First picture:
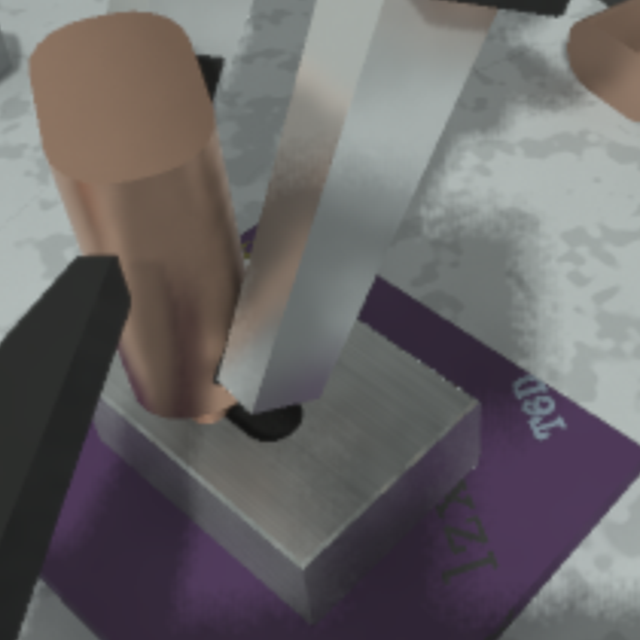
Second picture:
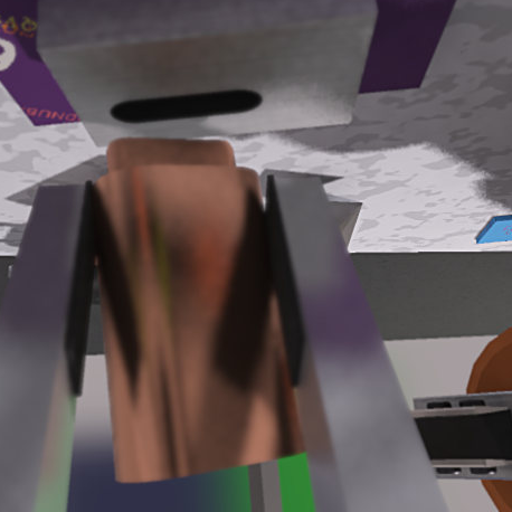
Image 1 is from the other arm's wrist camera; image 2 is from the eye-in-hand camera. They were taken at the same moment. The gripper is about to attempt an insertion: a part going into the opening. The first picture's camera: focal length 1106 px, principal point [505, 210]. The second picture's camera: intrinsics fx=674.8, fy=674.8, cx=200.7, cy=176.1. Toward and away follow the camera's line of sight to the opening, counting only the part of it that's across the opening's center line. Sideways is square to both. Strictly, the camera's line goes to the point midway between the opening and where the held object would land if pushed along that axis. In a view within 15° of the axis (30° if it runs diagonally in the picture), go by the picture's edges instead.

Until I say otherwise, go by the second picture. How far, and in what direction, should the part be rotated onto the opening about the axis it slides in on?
28 degrees counterclockwise
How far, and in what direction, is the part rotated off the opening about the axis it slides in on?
28 degrees clockwise
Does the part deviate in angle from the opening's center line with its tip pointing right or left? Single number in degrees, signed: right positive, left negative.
-4
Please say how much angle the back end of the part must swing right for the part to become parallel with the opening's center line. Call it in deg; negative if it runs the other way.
-4
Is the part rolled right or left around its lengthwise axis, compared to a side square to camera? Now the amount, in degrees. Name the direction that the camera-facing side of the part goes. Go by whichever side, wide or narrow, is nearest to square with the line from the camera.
23° right
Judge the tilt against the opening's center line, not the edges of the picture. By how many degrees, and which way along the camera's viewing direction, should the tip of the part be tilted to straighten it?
3° away from the camera
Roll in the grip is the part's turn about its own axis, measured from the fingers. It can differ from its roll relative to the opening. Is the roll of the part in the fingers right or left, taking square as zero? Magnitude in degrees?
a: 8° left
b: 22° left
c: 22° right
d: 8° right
c
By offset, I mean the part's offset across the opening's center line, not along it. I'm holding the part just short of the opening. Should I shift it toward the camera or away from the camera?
I should shift it toward the camera.
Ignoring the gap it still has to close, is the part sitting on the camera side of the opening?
No
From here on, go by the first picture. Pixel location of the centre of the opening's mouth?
[232, 385]
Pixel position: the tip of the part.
[196, 361]
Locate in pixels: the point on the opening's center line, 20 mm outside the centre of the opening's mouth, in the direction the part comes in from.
[209, 286]
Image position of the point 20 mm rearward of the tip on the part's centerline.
[170, 267]
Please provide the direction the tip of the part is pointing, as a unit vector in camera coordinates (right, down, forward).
[-0.04, 0.68, 0.73]
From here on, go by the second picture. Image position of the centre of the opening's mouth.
[186, 107]
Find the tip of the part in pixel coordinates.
[171, 144]
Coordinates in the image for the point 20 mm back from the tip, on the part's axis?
[186, 264]
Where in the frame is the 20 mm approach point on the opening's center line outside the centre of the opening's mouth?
[192, 224]
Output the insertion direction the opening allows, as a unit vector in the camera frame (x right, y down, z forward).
[-0.06, -0.93, 0.36]
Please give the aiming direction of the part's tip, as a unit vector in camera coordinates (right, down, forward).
[-0.13, -0.94, 0.32]
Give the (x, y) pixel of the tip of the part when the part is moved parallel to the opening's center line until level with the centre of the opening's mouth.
[169, 116]
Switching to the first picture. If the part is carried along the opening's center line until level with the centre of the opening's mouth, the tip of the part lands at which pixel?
[203, 385]
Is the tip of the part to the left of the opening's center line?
Yes
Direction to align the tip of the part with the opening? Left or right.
Right
